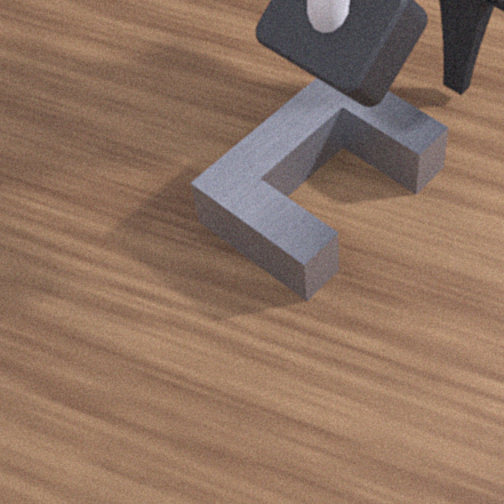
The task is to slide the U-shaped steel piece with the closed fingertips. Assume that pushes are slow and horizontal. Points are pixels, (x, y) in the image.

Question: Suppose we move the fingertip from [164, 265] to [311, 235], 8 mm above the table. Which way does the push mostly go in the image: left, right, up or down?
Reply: right

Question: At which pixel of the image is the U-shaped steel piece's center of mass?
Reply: [312, 167]

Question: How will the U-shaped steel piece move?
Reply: It slides, and turns counterclockwise by about 15° (seen from above).
